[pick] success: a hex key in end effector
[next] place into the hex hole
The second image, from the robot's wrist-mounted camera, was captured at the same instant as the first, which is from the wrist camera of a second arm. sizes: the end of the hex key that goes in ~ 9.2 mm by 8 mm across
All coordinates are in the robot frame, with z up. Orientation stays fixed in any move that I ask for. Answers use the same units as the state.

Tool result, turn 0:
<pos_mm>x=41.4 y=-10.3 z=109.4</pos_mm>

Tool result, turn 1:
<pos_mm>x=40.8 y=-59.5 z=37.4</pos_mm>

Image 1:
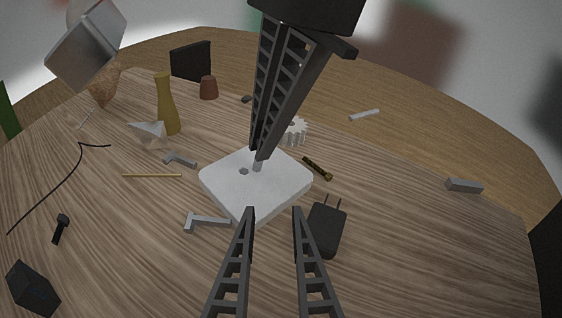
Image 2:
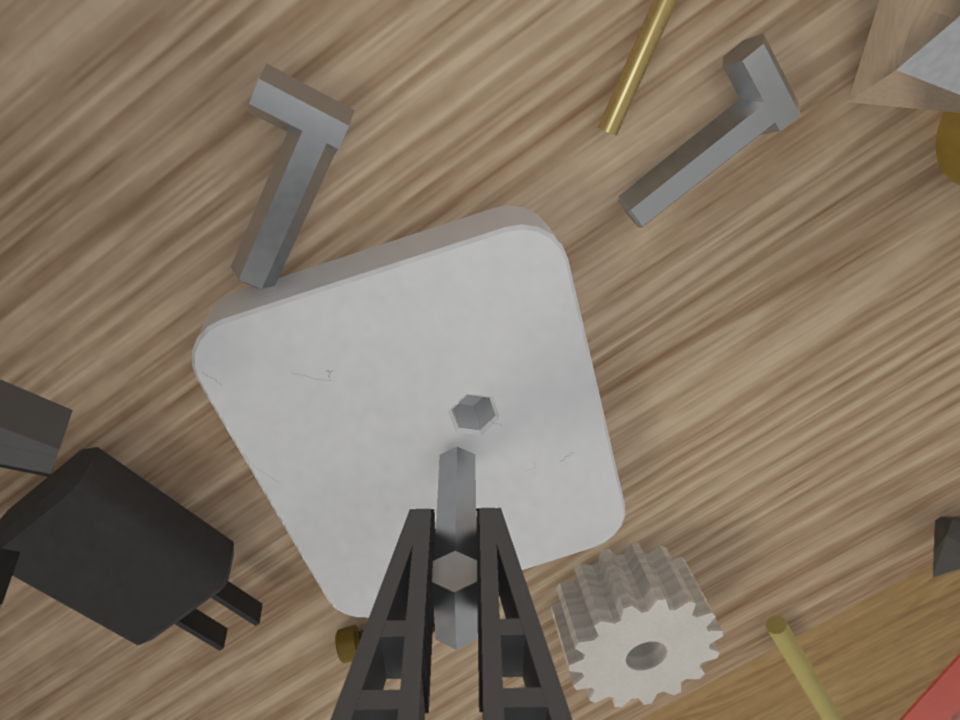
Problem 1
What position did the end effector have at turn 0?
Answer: x=41.4 y=-10.3 z=109.4
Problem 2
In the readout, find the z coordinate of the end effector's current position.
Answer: 37.4
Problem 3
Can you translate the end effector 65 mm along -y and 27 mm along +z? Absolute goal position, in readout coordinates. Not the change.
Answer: x=40.8 y=-124.5 z=64.4
